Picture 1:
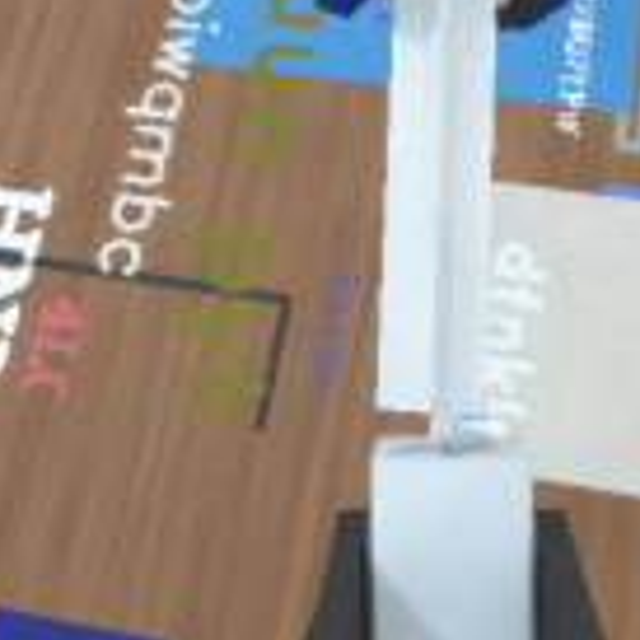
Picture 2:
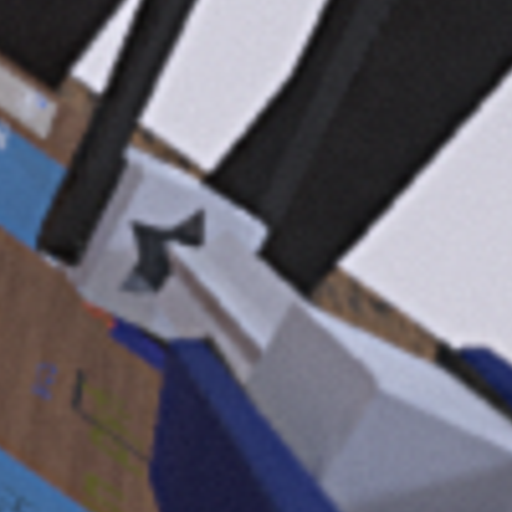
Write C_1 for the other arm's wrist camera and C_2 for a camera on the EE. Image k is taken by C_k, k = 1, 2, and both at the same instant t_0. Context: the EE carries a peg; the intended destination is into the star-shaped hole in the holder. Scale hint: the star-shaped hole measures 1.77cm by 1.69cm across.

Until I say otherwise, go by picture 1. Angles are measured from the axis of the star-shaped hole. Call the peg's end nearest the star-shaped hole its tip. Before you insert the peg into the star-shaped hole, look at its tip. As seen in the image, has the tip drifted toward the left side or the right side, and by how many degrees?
The left side, 2 degrees
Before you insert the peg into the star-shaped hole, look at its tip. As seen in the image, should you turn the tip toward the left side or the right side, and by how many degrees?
The right side, 2 degrees
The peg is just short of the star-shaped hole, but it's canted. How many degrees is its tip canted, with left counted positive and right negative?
+2°
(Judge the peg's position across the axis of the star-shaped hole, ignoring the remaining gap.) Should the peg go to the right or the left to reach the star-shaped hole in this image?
The right
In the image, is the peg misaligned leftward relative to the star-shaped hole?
Yes
